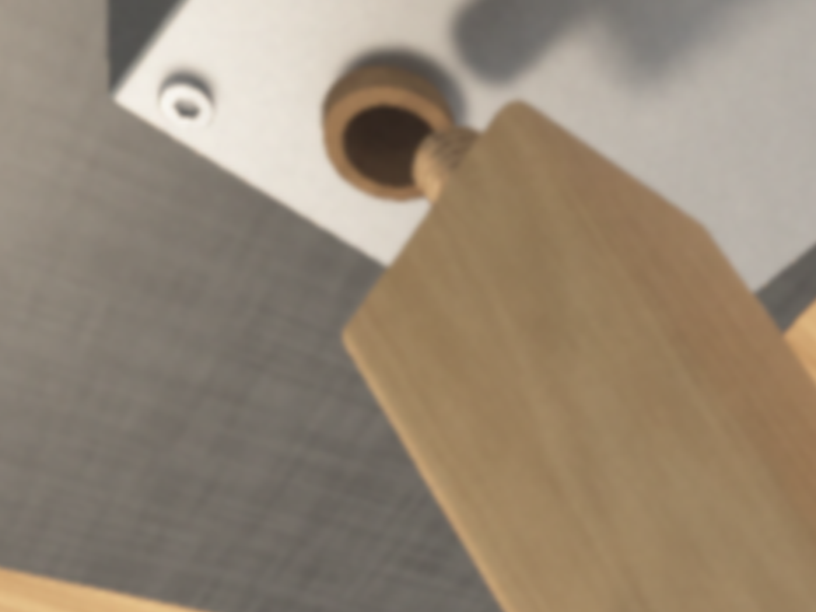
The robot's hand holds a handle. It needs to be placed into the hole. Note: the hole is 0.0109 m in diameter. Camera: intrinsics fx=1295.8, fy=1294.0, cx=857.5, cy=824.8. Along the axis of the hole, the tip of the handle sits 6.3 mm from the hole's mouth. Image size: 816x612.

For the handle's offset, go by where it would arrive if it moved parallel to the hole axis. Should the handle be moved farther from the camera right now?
Yes
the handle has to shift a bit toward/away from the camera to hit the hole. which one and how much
away, 3 mm
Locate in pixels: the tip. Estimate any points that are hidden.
[455, 165]
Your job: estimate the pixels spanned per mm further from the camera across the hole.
7.9
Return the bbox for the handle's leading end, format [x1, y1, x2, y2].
[413, 124, 496, 203]
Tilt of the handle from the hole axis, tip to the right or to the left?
left
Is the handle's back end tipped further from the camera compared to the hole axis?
no
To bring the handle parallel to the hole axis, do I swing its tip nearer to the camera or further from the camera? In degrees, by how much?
nearer, 3 degrees
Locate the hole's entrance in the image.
[392, 147]
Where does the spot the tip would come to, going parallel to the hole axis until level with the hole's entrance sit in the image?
[449, 126]
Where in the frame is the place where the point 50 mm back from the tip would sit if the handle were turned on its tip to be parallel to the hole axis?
[511, 526]
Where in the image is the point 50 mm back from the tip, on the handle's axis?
[661, 477]
